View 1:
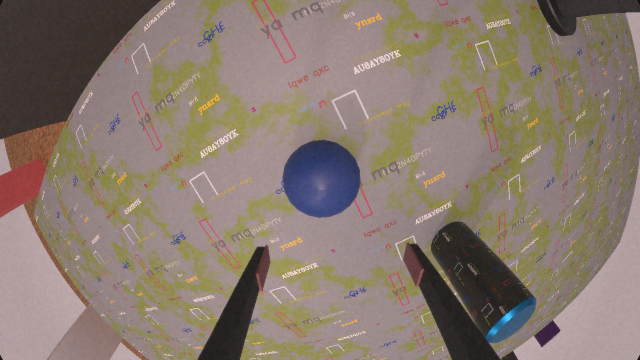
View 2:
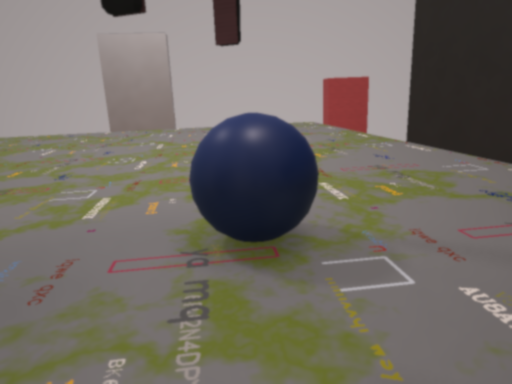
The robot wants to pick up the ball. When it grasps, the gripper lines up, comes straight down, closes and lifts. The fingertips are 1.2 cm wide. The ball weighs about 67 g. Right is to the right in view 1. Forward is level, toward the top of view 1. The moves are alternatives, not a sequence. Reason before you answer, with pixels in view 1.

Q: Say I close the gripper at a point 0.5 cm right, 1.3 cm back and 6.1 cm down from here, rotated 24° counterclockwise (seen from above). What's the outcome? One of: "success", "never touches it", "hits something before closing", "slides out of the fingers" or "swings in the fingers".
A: Open fingertips: [296, 237] and [382, 203]
Their height above the table: 3.2 cm
Way in: clear.
Between the pads: nothing. They close 0.3 cm to the side of it.
Answer: never touches it

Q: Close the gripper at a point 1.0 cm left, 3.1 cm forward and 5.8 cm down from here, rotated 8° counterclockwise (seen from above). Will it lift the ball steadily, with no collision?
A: Open fingertips: [269, 178] and [373, 163]
Their height above the table: 3.6 cm
Way in: clear.
The fingers overlap it by 2.4 cm from their tips.
Width at the pads: 5.6 cm
Once gripped, the pads press on it about 10° from head-on.
Weight: about 67 g
Center of mass: [321, 178], 0.8 cm horizontally from the middle of where it's gripped
The pads can hold that.
Answer: Yes

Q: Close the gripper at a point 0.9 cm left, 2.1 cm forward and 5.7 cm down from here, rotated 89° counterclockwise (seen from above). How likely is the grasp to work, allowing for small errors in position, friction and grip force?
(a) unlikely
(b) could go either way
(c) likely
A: Open fingertips: [321, 228] and [322, 131]
Their height above the table: 3.6 cm
Way in: clear.
The fingers overlap it by 2.3 cm from their tips.
Width at the pads: 5.7 cm
Once gripped, the pads press on it about 10° from head-on.
Weight: about 67 g
Center of mass: [321, 178], 0.0 cm horizontally from the middle of where it's gripped
The pads can hold that.
Answer: c
